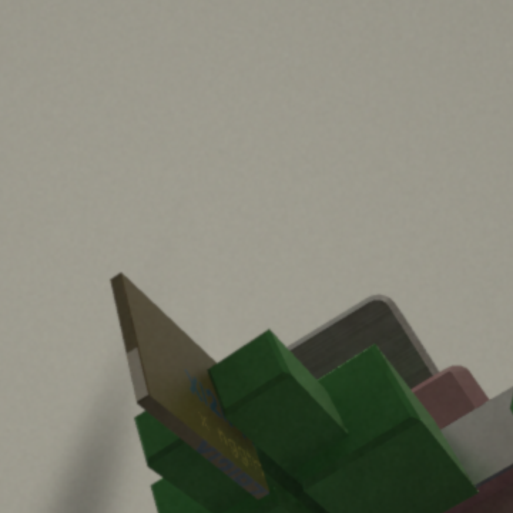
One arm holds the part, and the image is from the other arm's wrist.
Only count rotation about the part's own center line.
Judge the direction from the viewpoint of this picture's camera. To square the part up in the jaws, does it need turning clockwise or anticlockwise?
Anticlockwise
